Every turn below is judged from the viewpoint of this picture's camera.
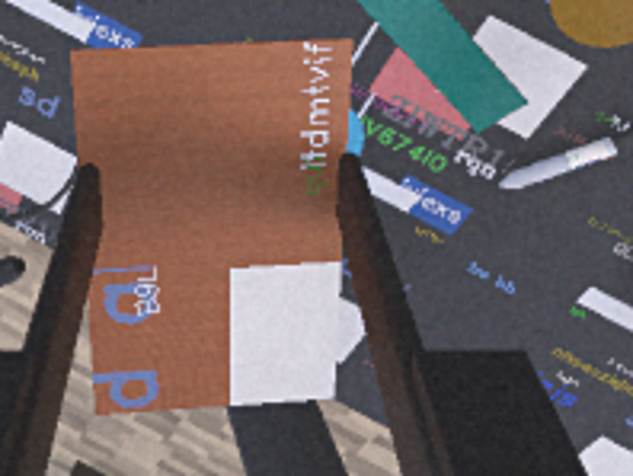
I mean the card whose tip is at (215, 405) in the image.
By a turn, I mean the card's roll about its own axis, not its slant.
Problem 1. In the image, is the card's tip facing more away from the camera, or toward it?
away
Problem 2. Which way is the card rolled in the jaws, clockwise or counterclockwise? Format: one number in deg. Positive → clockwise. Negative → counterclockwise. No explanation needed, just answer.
-6
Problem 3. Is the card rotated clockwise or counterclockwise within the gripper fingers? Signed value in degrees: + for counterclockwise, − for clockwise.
6
